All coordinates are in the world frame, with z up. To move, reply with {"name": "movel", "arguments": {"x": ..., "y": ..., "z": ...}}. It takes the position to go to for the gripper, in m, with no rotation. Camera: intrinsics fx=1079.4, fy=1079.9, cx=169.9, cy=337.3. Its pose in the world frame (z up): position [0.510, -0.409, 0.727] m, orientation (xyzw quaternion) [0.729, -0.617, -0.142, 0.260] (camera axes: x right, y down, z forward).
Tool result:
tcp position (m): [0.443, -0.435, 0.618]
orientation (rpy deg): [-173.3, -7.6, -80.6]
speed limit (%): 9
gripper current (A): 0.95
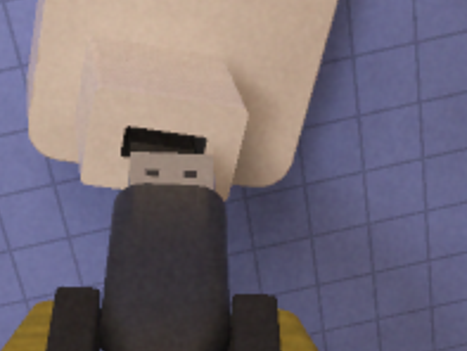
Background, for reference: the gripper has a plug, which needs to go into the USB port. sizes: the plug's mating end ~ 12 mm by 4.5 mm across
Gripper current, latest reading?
0.95 A

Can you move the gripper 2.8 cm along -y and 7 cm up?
{"name": "movel", "arguments": {"x": 0.443, "y": -0.463, "z": 0.688}}
